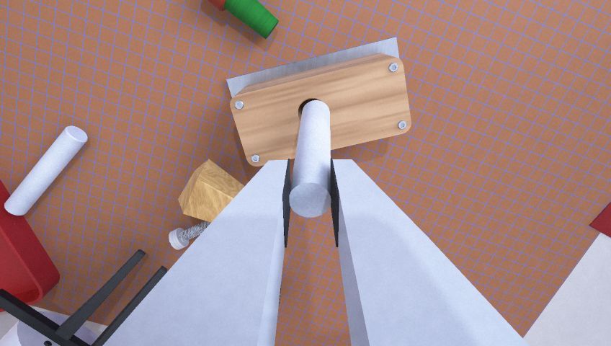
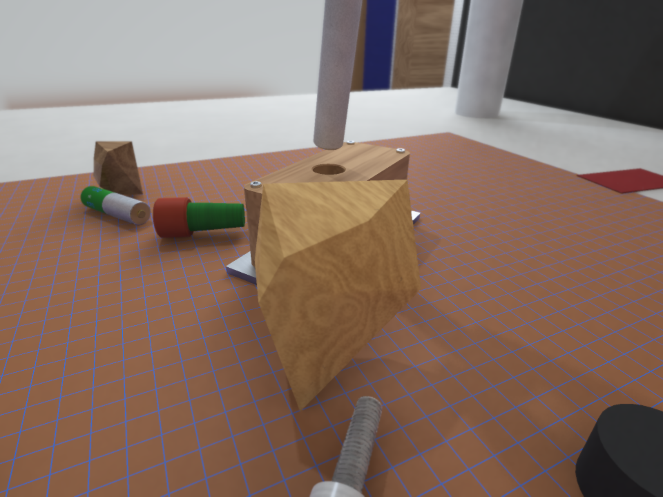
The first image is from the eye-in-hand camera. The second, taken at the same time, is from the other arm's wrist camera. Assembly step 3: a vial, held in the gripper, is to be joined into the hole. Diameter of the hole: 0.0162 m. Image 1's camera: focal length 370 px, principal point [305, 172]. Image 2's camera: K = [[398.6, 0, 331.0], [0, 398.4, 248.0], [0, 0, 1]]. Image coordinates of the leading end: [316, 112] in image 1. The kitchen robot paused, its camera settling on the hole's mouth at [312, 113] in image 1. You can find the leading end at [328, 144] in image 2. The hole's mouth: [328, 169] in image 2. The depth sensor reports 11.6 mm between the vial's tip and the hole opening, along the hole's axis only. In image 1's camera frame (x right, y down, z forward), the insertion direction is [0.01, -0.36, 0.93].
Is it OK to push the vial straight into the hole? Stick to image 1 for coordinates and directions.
No. Tilt the vial's tail end 3° to the right and 10° toward the top of the picture, pivoting on its leading end. Shift the vial 1.9 mm to the left and 2.6 mm toward the bottom of the picture. Then push it straight in.
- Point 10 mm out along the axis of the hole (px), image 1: [312, 117]
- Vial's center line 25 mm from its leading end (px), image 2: [333, 92]
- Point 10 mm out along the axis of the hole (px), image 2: [329, 149]
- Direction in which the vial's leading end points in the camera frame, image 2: [-0.11, 0.78, 0.62]
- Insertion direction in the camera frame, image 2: [-0.01, 0.87, 0.49]
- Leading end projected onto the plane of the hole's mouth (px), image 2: [327, 166]
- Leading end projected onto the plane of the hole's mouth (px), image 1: [315, 108]
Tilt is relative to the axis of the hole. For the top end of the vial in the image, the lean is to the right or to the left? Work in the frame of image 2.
right
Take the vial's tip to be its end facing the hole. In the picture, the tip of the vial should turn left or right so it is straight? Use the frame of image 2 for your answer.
right
